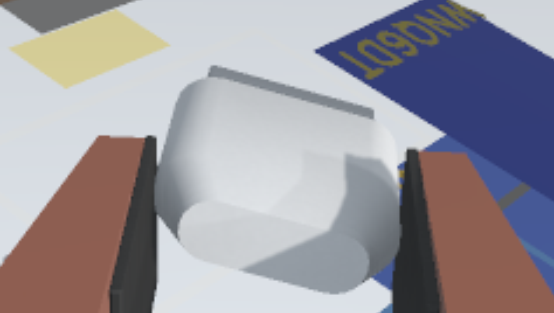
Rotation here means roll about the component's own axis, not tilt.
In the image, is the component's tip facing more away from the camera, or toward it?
Away
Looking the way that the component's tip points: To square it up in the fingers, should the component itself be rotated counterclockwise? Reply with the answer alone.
Yes
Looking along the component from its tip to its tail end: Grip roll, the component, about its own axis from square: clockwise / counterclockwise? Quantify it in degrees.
Counterclockwise, 13 degrees
